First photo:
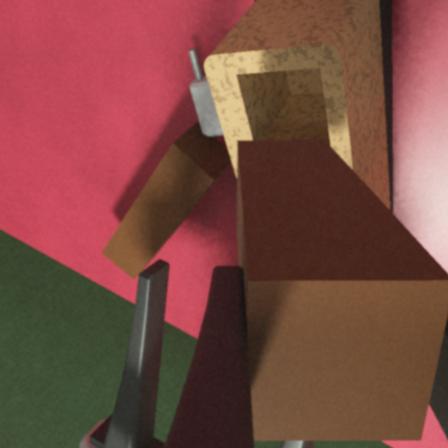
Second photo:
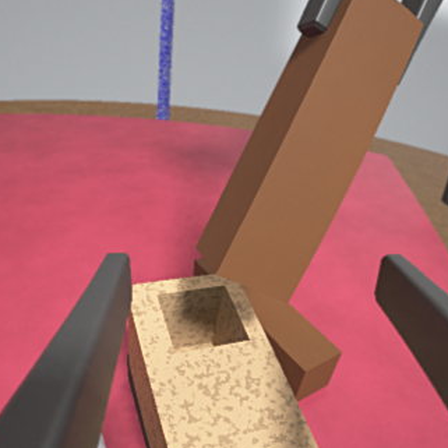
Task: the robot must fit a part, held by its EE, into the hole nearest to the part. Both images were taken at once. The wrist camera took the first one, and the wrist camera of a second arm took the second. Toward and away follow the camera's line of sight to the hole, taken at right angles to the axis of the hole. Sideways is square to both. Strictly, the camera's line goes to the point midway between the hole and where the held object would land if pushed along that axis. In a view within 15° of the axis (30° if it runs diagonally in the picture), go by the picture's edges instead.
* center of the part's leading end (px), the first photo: (279, 183)
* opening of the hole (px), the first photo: (284, 112)
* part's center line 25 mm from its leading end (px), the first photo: (285, 202)
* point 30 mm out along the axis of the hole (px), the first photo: (258, 156)
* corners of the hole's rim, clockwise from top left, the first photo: (235, 74), (320, 67), (331, 150), (255, 150)
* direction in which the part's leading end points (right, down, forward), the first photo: [0.01, -0.46, 0.89]
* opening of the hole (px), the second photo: (202, 316)
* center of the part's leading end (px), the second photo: (239, 274)
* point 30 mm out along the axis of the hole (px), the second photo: (211, 269)
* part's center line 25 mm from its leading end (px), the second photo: (269, 217)
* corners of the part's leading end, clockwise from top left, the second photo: (195, 247), (258, 274), (287, 303), (216, 274)
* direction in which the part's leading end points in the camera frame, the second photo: [-0.43, 0.86, 0.26]
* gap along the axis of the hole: 34.5 mm
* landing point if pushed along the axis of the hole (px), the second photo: (225, 329)
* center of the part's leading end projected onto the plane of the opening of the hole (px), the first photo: (307, 132)
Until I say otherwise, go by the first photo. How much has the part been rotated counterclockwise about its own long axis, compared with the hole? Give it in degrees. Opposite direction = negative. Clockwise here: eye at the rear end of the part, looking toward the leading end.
-10.6
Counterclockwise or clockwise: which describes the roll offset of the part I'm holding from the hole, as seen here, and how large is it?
Clockwise, 10.6°.
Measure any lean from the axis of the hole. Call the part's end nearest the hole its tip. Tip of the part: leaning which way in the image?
Left
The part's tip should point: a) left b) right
b
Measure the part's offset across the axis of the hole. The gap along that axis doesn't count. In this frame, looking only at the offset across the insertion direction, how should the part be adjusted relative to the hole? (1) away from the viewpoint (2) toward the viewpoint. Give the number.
2
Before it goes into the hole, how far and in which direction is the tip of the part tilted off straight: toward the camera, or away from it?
32.9° away from the camera
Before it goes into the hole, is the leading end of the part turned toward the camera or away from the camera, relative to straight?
away
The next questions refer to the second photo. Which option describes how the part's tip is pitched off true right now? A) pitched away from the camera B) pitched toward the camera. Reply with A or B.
B
